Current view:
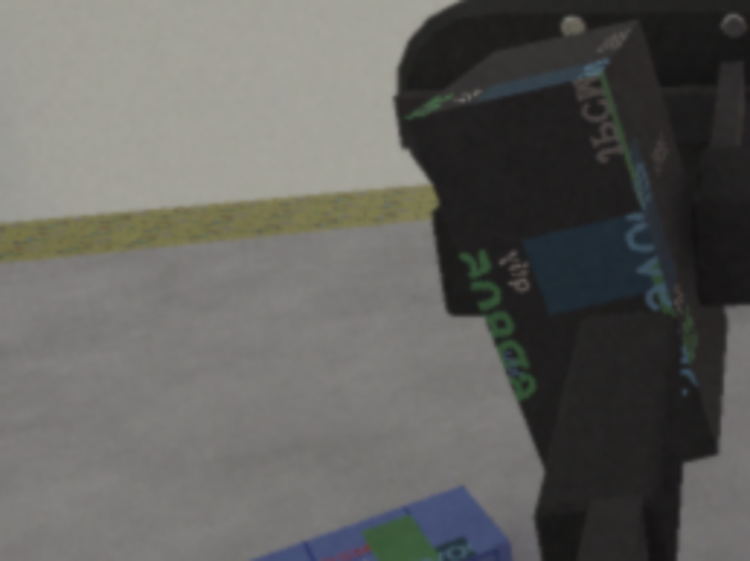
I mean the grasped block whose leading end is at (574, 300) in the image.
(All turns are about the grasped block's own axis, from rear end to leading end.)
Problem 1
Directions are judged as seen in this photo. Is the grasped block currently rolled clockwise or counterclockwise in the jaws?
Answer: counterclockwise
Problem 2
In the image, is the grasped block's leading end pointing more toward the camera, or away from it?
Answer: toward
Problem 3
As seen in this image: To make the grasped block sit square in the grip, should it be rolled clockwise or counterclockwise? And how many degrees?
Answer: 12.3 degrees clockwise
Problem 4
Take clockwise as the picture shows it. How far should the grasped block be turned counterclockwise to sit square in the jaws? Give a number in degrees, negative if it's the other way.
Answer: -12.3
